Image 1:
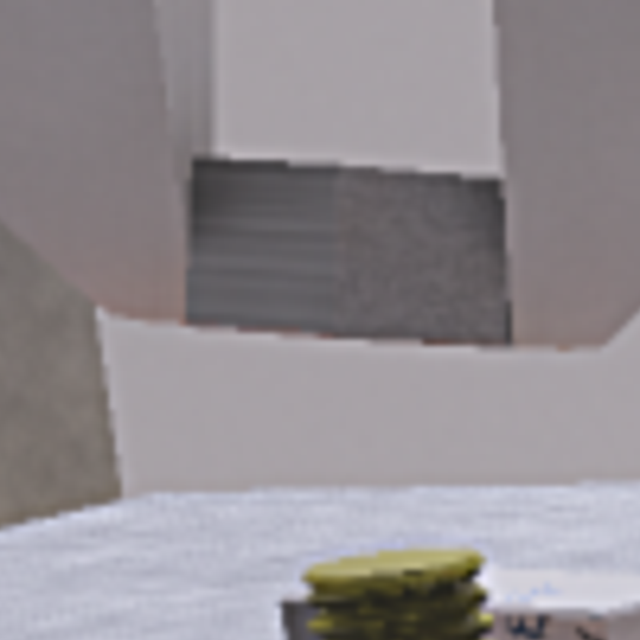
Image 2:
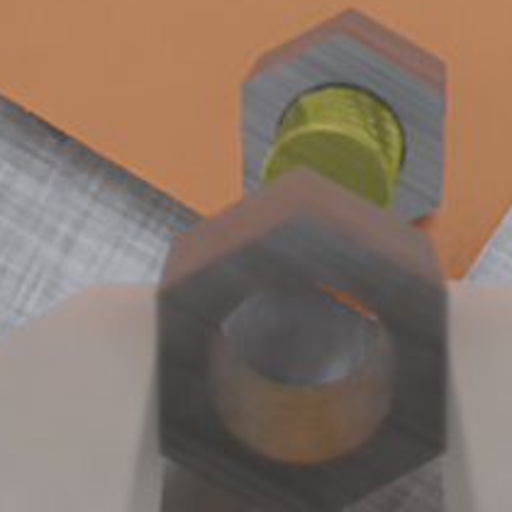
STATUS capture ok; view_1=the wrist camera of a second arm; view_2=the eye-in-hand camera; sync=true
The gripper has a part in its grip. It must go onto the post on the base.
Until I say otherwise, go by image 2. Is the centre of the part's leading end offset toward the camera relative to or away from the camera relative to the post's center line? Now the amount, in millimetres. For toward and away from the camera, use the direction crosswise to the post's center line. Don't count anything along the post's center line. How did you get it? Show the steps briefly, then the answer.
Image 2: leading end at (302, 307), post at (325, 189)
Image 1: leading end at (359, 337), post at (393, 560)
Let g be the gap along the axis, d the offset away from image 2's camera, and s the offset to the right in image 2
s ≈ 1.2 mm
In image 2 it looks 8.7 mm out along the axis: 0.41 g + 0.91 d - 0.01 s = 8.7
In image 1 it looks 13.9 mm out along the axis: 0.99 g - 0.12 d - 0.06 s = 13.9
Solving: g = 14.5 mm, d = 3.0 mm
Final answer: 3.0 mm away

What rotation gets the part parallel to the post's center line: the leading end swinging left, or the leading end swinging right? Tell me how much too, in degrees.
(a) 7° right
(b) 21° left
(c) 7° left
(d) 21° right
a

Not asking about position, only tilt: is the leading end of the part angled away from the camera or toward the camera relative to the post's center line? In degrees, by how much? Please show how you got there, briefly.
Leading end at (302, 307)
10 mm back along its center line: (302, 371)
If it were straight, that would be at (279, 382)
The difference has a component of 17.1 px toward the camera
At about 13.48 px/mm, that's 17.1 / 13.48 = 1.3 mm
Its rear end leans asin(1.3 / 10) = 7° that way, so its leading end points away from the camera
Final answer: 7° away

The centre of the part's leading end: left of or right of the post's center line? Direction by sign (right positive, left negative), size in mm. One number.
+1.2
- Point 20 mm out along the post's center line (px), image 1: (352, 243)
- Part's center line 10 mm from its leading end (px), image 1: (366, 173)
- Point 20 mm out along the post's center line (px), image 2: (286, 304)
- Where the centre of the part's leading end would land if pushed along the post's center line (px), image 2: (327, 224)
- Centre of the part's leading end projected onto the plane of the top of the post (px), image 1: (389, 568)
